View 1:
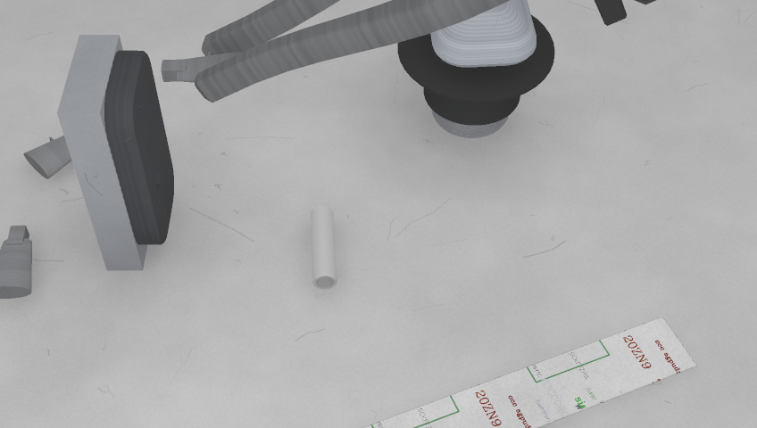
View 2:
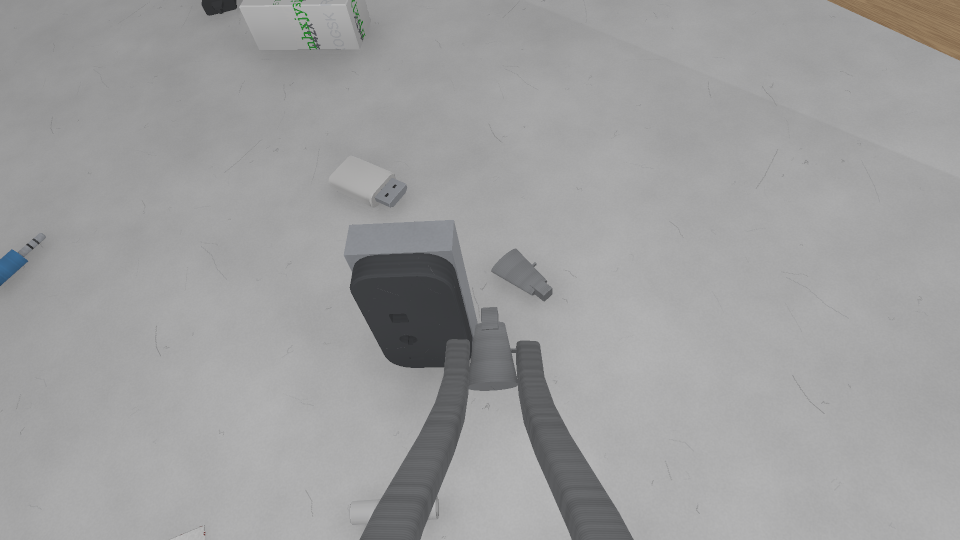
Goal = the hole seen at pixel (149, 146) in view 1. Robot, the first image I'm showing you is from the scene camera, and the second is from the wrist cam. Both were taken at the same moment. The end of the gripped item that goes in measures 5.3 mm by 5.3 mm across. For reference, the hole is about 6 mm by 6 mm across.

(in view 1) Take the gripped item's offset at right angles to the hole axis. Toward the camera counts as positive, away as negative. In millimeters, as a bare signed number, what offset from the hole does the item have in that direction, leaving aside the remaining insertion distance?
-20

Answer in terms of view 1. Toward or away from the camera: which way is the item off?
Away from the camera

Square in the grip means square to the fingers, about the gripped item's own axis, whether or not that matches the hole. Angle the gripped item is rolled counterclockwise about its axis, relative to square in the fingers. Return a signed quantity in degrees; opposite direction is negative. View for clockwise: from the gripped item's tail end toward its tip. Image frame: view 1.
6.9

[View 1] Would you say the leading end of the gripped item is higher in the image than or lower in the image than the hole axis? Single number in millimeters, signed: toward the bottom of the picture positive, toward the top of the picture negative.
-24

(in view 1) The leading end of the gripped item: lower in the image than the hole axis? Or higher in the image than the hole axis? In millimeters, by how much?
higher, 24 mm
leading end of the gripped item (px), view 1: (162, 70)
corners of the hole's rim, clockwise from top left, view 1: (149, 132), (152, 146), (150, 160), (146, 146)
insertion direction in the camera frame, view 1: [-1.00, 0.00, 0.00]
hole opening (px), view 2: (399, 318)
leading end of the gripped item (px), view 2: (489, 311)
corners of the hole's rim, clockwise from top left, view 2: (388, 314), (405, 313), (409, 322), (392, 323)
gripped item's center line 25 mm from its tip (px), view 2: (492, 382)
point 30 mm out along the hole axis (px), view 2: (389, 403)
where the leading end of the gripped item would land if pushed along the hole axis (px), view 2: (489, 310)
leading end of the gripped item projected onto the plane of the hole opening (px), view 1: (161, 70)

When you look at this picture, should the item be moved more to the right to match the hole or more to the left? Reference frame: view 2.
left

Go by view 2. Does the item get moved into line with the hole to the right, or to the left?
left

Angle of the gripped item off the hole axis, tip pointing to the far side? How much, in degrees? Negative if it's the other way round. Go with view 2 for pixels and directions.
0.4
